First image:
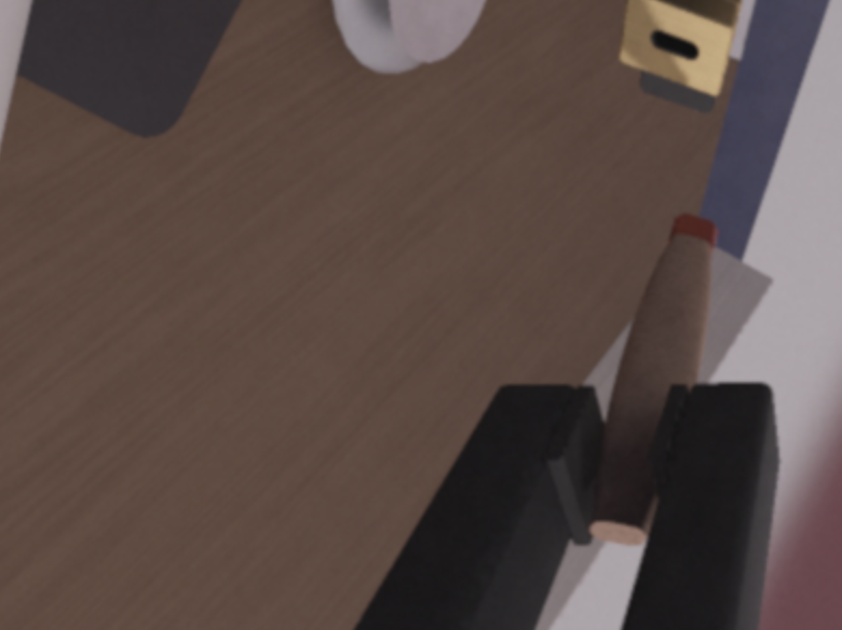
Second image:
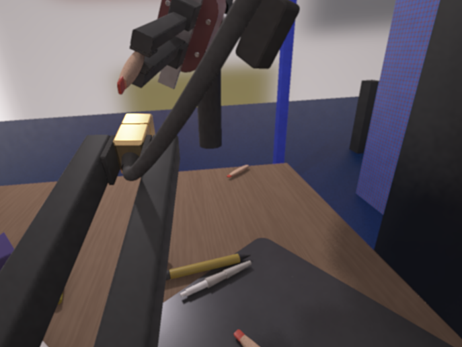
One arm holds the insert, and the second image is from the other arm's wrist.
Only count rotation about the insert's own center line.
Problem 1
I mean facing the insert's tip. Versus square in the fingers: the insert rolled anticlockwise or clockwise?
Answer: Anticlockwise
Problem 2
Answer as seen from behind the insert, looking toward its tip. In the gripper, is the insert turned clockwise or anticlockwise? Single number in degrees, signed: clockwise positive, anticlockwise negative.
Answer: +19
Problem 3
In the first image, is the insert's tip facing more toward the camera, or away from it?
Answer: Away
